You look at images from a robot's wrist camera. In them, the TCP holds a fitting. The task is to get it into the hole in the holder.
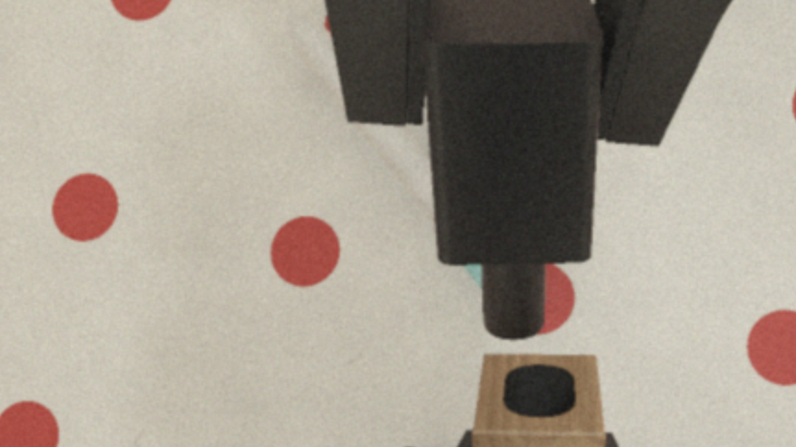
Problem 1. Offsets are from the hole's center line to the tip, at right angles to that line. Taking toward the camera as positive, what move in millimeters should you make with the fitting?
1.7 mm
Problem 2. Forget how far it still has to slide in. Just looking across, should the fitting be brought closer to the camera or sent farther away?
closer
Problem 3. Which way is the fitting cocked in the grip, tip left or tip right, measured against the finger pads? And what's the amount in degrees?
right, 6.7°
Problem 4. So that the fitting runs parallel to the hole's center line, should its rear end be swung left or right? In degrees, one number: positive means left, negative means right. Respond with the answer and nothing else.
-0.4
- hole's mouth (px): (539, 389)
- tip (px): (513, 312)
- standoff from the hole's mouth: 11.7 mm
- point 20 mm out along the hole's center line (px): (541, 263)
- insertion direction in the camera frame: [-0.01, 0.91, 0.42]
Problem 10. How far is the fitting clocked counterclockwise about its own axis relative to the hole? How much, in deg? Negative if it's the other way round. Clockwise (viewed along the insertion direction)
3.2
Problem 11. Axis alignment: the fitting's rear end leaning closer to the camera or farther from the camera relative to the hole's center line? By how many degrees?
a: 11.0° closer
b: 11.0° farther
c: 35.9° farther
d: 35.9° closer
a
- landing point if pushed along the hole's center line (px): (513, 383)
